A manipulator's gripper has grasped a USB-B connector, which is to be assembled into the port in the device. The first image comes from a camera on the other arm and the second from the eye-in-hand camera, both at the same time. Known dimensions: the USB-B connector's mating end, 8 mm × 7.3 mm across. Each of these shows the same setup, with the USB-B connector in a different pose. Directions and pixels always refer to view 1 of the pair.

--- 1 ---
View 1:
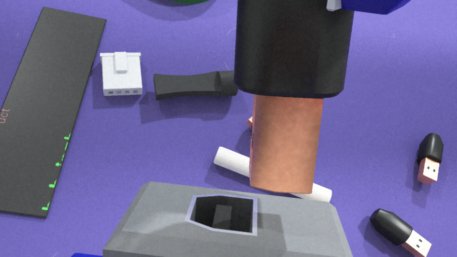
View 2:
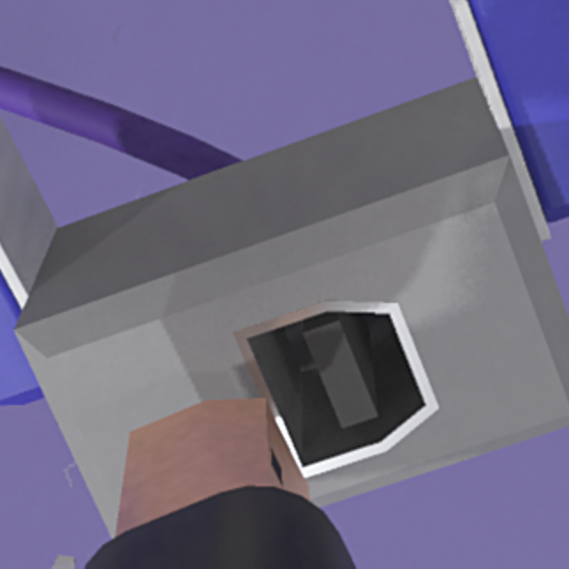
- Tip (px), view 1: (277, 179)
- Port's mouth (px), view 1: (222, 211)

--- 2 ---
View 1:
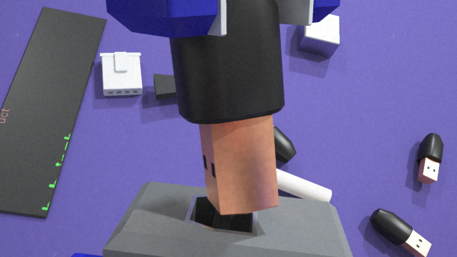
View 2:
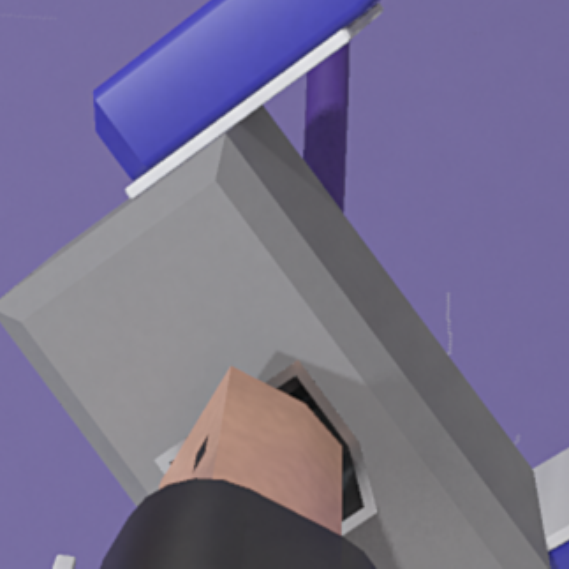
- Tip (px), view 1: (240, 201)
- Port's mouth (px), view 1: (222, 211)
